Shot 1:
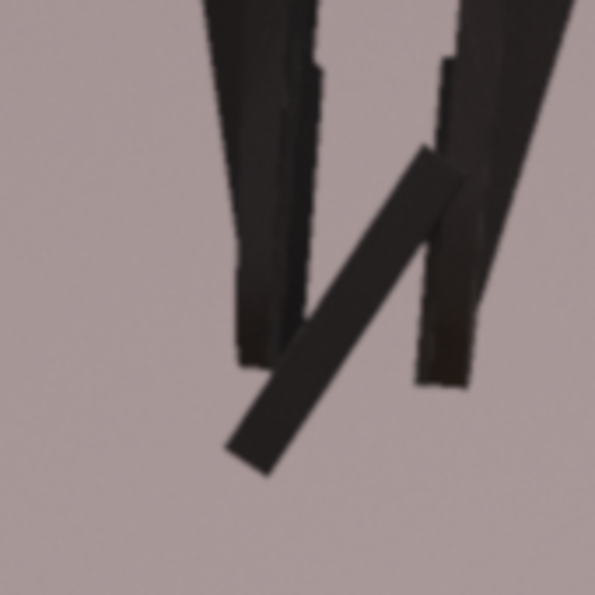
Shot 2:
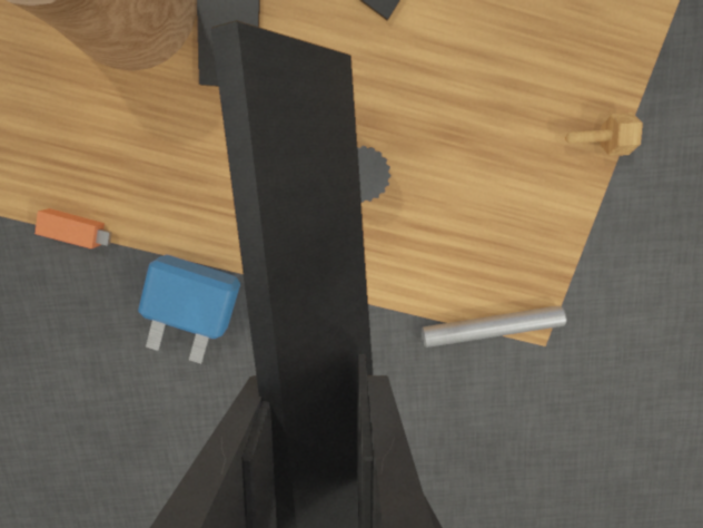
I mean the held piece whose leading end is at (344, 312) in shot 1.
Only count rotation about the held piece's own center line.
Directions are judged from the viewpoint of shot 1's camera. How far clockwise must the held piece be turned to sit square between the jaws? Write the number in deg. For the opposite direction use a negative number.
-29
